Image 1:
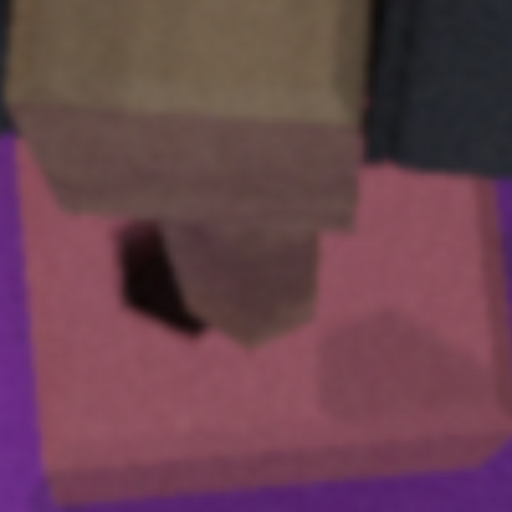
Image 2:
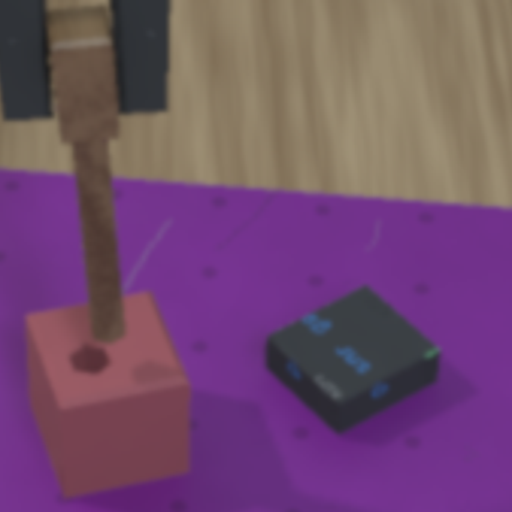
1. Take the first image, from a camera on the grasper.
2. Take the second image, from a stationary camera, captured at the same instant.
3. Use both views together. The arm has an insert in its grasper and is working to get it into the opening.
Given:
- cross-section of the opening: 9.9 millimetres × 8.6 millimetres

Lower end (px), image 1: (254, 279)
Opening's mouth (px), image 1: (187, 261)
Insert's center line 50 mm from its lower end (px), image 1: (228, 129)
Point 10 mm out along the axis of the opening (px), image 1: (189, 237)
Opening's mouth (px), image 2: (90, 358)
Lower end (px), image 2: (108, 330)
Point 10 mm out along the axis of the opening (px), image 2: (89, 327)
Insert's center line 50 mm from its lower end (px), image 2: (92, 163)
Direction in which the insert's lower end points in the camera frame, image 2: [0.01, 0.63, 0.78]
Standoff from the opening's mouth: 10.7 mm
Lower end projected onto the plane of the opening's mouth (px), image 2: (109, 364)
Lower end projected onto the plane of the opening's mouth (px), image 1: (249, 302)
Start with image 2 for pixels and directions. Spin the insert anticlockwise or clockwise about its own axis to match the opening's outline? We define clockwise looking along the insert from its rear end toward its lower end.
Anticlockwise
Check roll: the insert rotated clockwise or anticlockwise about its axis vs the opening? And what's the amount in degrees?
Clockwise, 9.9°
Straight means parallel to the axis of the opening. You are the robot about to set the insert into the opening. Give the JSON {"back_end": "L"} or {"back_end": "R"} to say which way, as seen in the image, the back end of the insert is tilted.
{"back_end": "L"}
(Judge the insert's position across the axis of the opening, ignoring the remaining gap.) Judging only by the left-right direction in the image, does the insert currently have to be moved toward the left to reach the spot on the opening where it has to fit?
Yes
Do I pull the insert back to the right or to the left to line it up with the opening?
left
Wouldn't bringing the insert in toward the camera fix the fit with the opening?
No
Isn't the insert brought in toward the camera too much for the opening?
Yes
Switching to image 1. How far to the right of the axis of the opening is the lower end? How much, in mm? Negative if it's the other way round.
3.9
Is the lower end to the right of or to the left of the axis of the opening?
Right
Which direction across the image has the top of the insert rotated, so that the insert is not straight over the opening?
Left
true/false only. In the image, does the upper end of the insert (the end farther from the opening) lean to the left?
true
